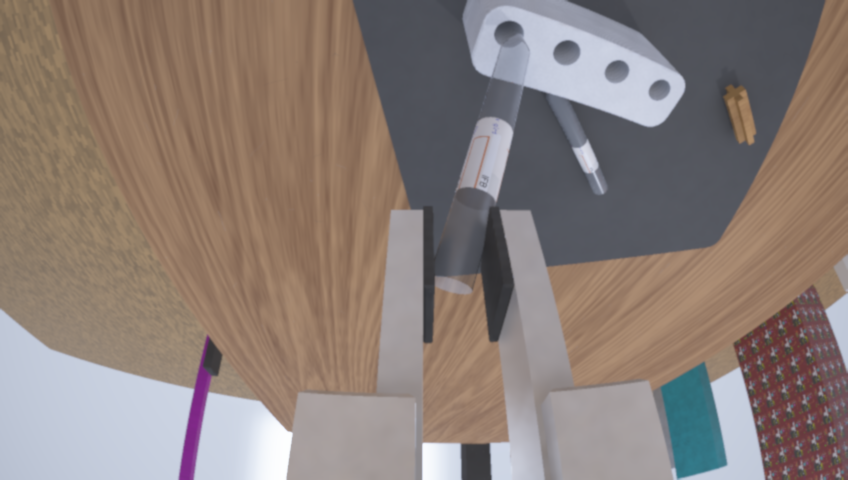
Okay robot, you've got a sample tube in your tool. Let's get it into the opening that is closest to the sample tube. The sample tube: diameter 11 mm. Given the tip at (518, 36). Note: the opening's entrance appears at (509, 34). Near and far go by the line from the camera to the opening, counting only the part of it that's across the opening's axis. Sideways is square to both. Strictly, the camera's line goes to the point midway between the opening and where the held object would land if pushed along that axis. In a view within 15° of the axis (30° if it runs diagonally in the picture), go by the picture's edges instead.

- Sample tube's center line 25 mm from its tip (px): (508, 78)
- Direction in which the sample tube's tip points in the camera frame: [0.29, -0.88, 0.37]
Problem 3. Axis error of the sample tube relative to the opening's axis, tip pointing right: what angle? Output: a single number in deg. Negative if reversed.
22.0
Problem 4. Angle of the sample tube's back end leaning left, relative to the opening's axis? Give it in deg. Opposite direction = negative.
22.0
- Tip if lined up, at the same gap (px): (511, 39)
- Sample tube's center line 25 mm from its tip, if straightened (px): (533, 66)
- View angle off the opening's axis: 24.9 degrees
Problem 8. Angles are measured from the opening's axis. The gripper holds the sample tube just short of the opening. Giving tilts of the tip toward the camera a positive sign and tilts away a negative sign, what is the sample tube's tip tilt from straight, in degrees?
+3.7°
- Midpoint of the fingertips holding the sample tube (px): (458, 238)
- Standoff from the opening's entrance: 5.0 mm
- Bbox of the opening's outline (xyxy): [494, 20, 524, 47]
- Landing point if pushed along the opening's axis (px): (516, 31)
